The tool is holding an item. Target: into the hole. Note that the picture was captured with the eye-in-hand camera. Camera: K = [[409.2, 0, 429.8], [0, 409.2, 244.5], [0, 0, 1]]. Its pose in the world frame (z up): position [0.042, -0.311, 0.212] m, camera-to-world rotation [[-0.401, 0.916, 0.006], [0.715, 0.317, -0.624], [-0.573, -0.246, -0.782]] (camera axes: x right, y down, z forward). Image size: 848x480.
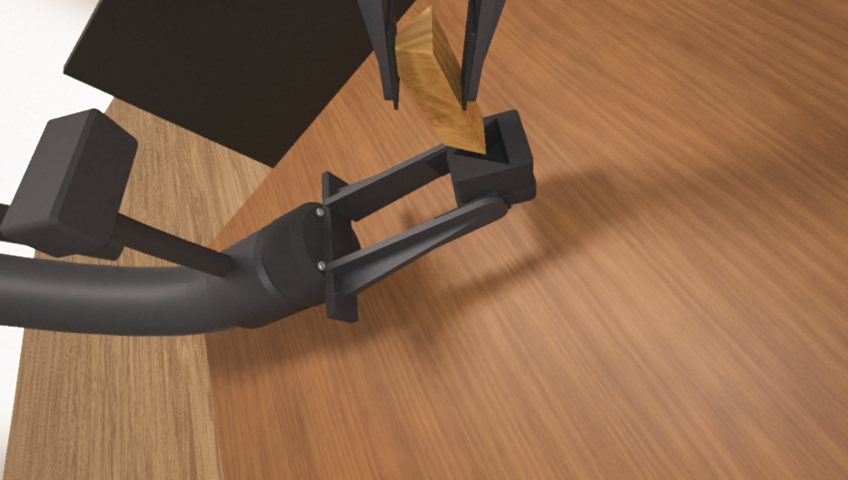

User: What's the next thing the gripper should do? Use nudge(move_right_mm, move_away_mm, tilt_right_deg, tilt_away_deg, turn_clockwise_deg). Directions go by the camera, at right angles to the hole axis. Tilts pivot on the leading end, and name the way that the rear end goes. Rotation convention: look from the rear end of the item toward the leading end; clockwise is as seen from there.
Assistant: nudge(5.8, -3.0, 11, 1, -8)

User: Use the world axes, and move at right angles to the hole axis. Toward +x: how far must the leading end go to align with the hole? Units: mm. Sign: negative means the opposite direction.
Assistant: -1

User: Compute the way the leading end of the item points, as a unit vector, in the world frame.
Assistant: [0.16, -0.13, -0.98]

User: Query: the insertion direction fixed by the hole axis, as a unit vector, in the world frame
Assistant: [0.29, -0.27, -0.92]
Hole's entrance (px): (486, 144)
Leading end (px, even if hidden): (471, 138)
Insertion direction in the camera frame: [0.21, 0.41, 0.89]
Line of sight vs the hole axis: 38.2 deg
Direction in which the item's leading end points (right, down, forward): [0.40, 0.35, 0.85]
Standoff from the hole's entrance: 2 mm
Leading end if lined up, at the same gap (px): (485, 141)
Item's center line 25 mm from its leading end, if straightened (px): (462, 96)
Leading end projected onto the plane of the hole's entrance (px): (471, 141)
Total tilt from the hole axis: 11.4 deg
